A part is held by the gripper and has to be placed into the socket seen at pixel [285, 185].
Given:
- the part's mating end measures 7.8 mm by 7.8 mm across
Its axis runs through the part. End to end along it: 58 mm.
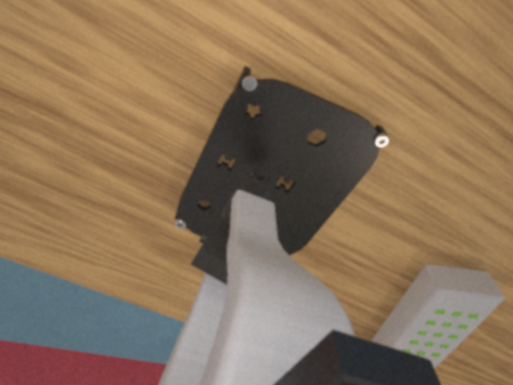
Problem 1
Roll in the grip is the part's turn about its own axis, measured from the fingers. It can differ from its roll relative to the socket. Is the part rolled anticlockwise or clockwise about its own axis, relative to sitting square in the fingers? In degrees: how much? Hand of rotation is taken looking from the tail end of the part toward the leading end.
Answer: 0 deg
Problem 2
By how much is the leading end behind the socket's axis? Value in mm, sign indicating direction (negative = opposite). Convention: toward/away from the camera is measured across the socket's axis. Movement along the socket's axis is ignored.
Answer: -11
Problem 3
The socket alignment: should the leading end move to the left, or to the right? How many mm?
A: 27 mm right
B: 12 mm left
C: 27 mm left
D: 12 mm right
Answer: D
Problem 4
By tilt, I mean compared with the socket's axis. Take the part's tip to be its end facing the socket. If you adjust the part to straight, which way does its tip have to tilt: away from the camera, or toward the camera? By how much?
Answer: Toward the camera, 12 degrees
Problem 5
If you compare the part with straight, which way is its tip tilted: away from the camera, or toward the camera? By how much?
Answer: Away from the camera, 12 degrees
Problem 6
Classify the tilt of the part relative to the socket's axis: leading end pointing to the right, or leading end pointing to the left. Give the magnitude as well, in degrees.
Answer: Right, 10 deg
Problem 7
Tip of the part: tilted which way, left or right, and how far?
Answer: 10° to the right
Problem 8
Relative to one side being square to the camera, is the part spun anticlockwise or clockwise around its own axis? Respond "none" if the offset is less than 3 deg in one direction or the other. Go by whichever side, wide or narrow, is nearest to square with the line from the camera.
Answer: Clockwise
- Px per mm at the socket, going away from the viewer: 1.6
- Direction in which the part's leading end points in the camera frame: [0.21, -0.37, 0.91]
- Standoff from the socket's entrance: 7 mm
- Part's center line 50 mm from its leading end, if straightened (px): [259, 277]
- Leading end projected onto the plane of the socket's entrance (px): [258, 168]
